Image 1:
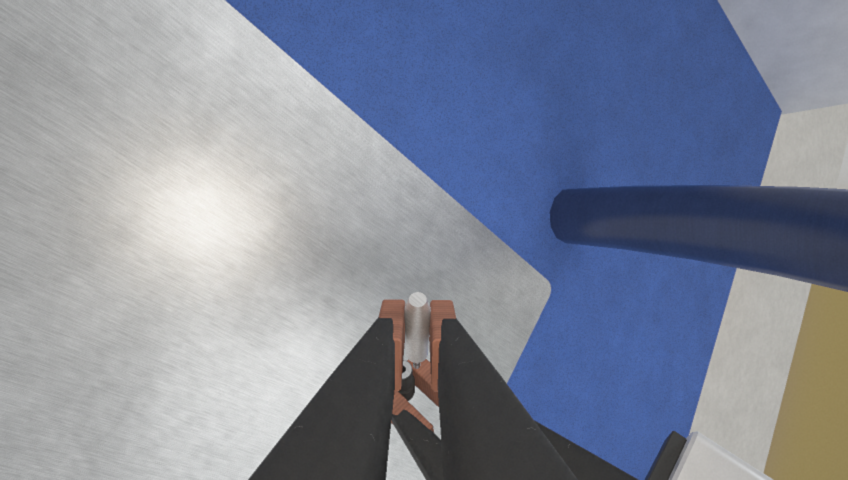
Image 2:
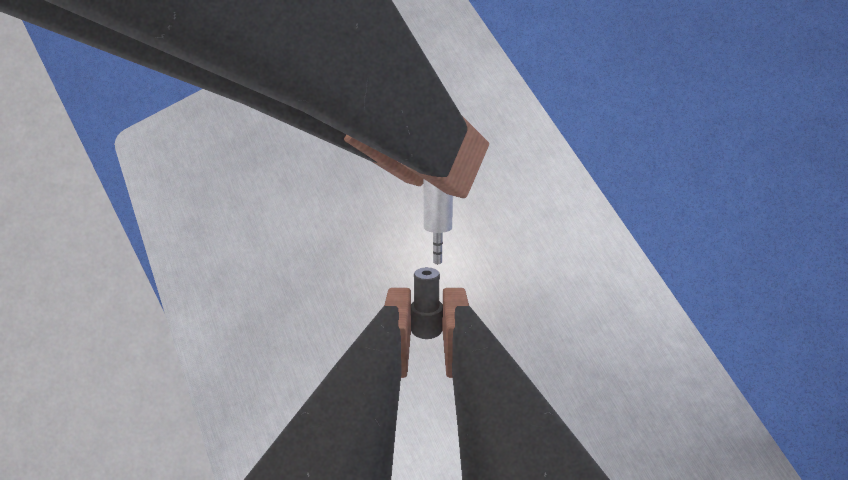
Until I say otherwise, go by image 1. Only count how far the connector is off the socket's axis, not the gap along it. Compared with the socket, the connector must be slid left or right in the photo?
Left
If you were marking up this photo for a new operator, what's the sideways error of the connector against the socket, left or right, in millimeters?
Right, 7.1 mm
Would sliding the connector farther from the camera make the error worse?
No
